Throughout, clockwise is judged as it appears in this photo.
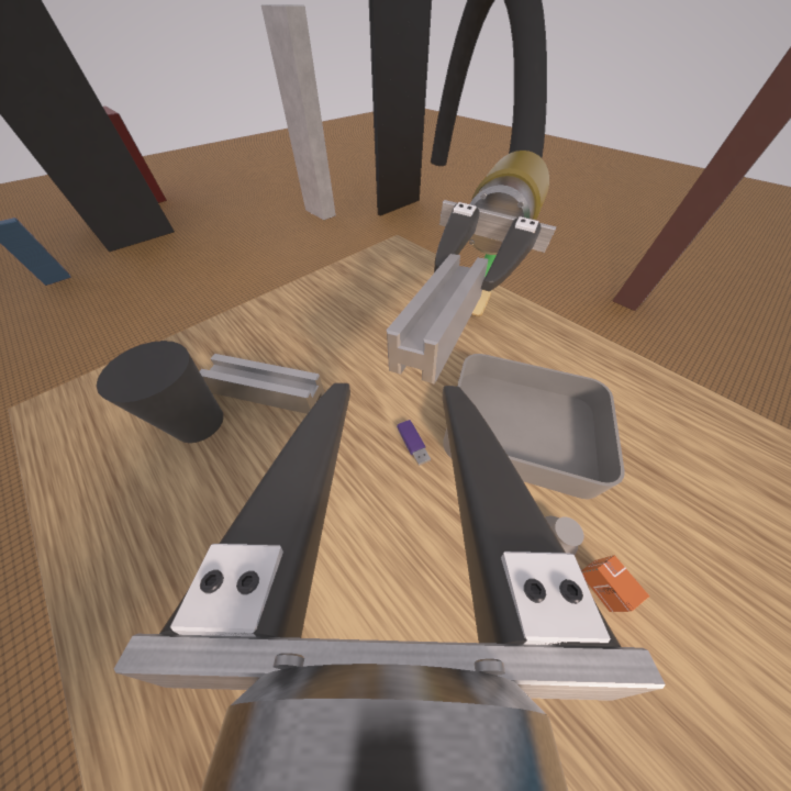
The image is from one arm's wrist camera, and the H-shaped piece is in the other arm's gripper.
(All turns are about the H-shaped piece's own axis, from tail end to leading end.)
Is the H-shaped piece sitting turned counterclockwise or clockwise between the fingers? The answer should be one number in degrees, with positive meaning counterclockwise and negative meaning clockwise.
7

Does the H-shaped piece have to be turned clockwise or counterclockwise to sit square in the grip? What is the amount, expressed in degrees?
clockwise, 7°
